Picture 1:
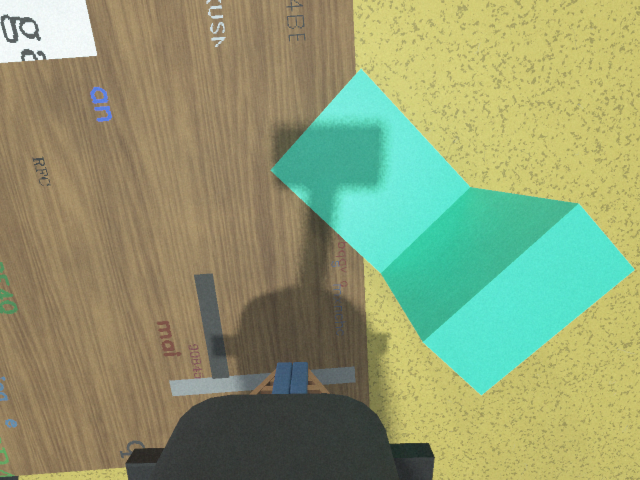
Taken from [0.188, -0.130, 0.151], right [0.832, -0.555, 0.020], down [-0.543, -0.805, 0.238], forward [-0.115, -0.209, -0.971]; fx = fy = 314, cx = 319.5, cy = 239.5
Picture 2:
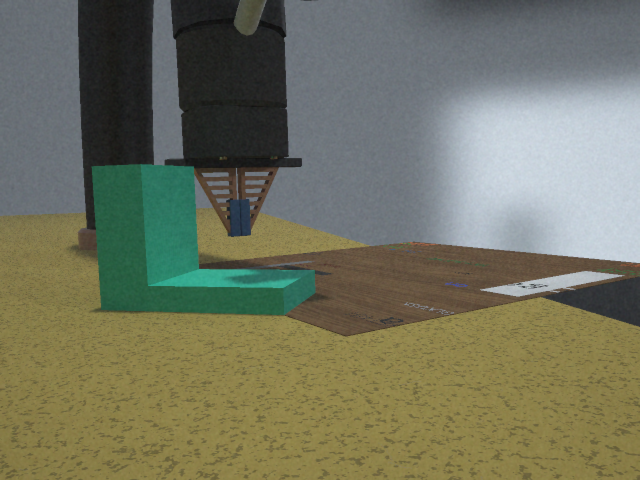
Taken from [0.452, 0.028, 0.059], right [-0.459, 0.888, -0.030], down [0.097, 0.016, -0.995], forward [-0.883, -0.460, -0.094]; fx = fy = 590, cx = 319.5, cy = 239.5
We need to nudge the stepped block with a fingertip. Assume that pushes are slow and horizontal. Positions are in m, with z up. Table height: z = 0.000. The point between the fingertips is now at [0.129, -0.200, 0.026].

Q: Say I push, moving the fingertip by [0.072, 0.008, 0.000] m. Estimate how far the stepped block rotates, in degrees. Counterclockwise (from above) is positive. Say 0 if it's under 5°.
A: 32
